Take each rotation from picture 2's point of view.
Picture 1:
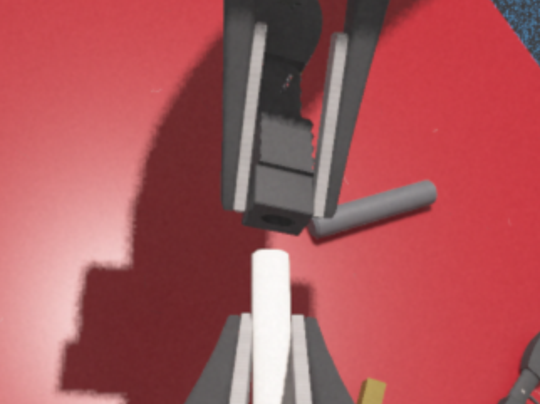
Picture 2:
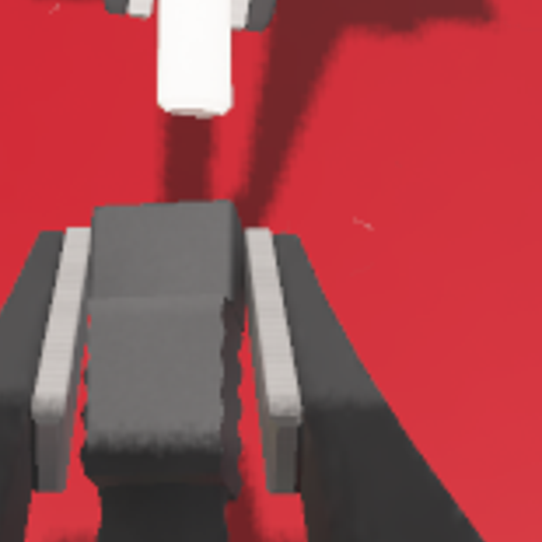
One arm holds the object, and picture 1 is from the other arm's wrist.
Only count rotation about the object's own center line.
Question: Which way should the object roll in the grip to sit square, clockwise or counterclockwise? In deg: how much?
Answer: Clockwise, 11 degrees

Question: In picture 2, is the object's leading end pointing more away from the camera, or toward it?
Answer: Away
